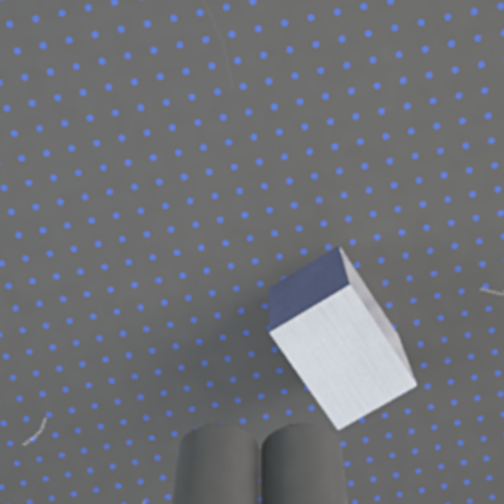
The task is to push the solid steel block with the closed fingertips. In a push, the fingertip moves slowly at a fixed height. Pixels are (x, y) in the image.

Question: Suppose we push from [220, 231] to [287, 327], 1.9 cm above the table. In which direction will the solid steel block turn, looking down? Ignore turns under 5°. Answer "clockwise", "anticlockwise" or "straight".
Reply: anticlockwise
